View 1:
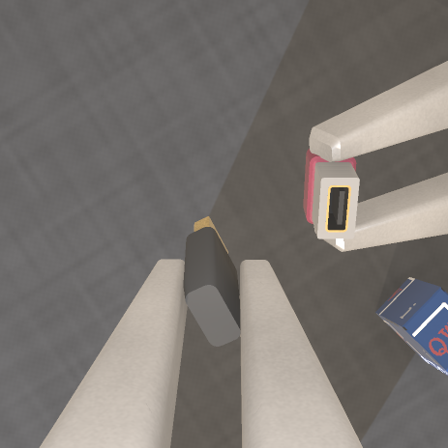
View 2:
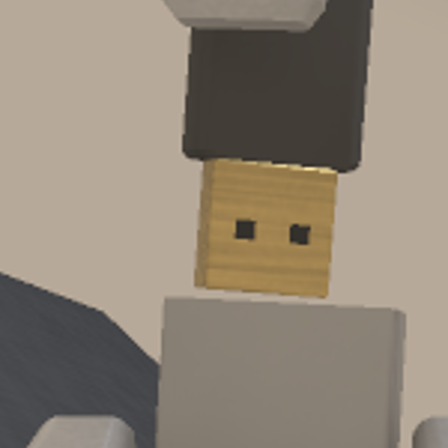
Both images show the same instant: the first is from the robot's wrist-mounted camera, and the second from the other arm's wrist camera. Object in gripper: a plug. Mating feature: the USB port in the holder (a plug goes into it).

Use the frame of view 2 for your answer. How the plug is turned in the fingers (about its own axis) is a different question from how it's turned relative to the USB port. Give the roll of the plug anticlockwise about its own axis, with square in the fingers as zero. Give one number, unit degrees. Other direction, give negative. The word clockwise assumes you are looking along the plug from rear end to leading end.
26
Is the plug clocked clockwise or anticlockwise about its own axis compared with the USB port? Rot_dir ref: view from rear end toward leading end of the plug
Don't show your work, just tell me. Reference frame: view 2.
anticlockwise
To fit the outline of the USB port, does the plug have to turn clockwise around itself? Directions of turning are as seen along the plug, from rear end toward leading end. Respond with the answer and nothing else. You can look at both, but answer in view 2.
yes
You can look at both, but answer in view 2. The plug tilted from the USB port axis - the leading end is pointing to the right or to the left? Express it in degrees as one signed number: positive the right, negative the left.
-1
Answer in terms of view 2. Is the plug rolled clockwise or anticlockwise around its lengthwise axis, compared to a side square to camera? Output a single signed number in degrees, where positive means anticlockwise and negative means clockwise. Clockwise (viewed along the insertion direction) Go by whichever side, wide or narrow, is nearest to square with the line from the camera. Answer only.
17
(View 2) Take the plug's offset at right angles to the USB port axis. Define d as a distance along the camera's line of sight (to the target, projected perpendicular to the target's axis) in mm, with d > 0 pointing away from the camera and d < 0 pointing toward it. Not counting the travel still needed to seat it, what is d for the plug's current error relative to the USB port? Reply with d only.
35
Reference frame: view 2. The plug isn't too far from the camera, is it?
Yes, it is.
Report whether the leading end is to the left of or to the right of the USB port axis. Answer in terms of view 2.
left
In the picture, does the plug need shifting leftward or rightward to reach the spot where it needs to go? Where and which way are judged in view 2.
It needs shifting rightward.
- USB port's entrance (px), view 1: (338, 209)
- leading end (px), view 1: (211, 237)
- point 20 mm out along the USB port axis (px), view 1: (350, 239)
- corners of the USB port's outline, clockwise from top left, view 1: (330, 187), (349, 187), (345, 230), (327, 230)
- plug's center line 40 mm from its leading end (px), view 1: (213, 309)
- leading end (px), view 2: (260, 293)
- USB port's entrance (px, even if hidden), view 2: (287, 305)
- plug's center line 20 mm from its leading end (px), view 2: (277, 79)
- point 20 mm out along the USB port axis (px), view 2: (302, 45)
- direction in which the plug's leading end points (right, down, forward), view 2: [-0.08, 1.00, 0.04]
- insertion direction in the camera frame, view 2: [-0.06, 1.00, 0.00]
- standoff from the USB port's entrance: 2 mm
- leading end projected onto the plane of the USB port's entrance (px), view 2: (259, 317)
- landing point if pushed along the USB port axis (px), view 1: (211, 234)
